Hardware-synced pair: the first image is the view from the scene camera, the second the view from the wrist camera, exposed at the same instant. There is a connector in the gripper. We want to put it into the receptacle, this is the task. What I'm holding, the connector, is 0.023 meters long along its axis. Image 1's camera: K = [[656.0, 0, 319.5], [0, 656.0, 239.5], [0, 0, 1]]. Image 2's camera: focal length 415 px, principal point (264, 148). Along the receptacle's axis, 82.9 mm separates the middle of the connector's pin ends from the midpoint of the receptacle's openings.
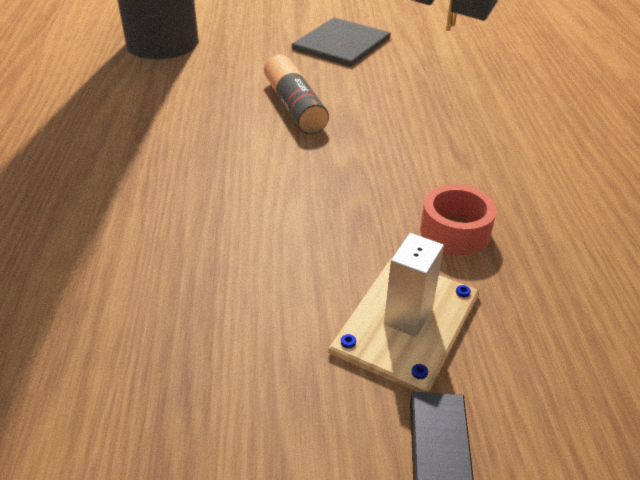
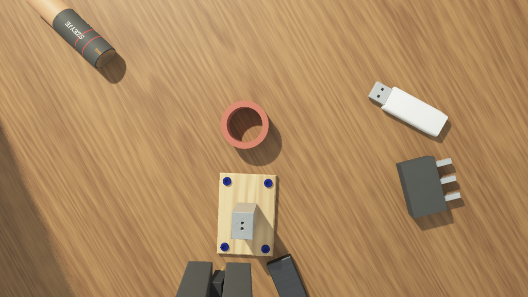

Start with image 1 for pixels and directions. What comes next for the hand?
It's lined up and straight, so guide it straight in.
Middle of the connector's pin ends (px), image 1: (450, 27)
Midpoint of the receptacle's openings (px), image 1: (418, 252)
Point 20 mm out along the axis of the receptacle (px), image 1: (424, 208)
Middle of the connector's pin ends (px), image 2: (223, 272)
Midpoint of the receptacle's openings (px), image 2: (242, 226)
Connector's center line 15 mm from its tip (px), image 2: (218, 285)
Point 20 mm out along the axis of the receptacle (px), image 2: (239, 234)
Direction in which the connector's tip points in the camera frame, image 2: [0.04, -0.04, 1.00]
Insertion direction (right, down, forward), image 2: [0.04, -0.04, 1.00]
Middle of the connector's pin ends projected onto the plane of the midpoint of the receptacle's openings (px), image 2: (241, 226)
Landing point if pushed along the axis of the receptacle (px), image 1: (417, 252)
